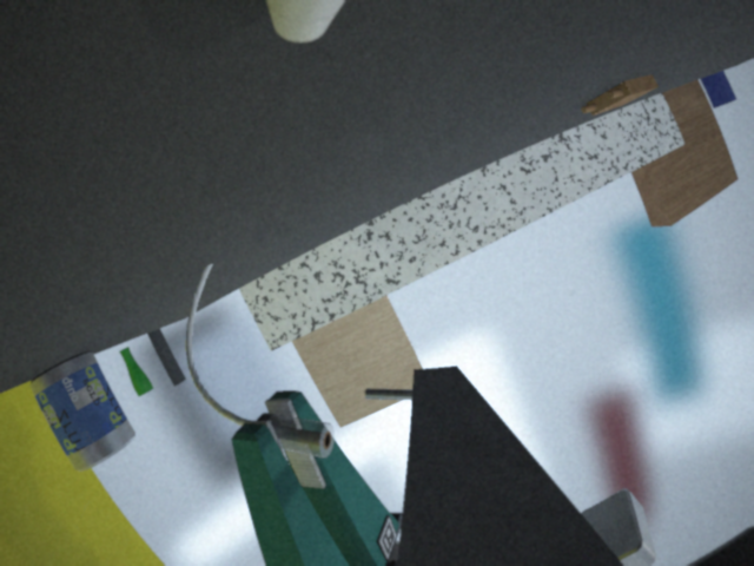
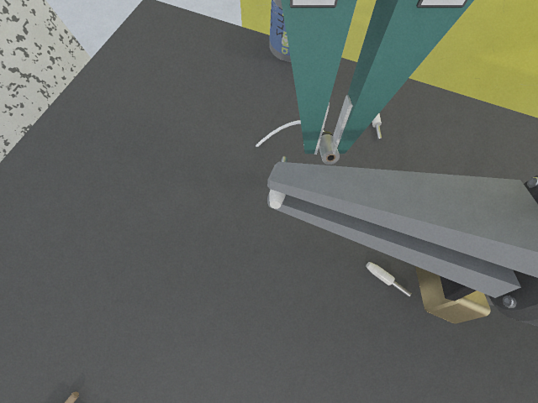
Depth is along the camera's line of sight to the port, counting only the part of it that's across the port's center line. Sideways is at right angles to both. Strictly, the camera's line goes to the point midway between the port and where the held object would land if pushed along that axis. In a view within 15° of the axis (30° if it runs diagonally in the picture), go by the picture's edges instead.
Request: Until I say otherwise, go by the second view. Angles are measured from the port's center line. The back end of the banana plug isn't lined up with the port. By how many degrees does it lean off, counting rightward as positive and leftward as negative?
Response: -8°

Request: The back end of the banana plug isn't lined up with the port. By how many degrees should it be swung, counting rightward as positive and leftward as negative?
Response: +8°

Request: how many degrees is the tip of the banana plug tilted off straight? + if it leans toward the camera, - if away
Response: -5°

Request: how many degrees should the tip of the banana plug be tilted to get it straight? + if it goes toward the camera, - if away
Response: +5°

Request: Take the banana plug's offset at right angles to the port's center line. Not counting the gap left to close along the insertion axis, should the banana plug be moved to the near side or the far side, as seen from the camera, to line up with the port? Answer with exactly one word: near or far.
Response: far

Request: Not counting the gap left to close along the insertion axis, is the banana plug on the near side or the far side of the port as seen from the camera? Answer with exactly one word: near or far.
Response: near

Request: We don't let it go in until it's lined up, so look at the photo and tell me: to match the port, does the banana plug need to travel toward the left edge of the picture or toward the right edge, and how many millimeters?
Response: Toward the right edge, 28.2 mm
